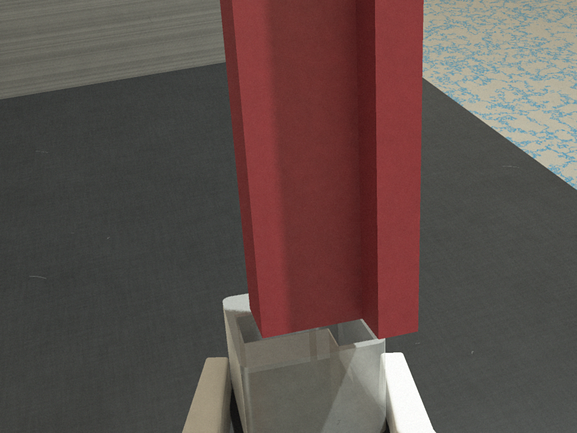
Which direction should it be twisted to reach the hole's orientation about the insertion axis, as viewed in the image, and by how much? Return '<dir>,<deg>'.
clockwise,2

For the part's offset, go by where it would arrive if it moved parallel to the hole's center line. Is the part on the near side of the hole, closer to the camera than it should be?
Yes

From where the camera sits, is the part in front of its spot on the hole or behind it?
in front

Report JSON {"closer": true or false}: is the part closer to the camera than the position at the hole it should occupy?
{"closer": true}

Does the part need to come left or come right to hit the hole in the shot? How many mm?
Left, 5 mm
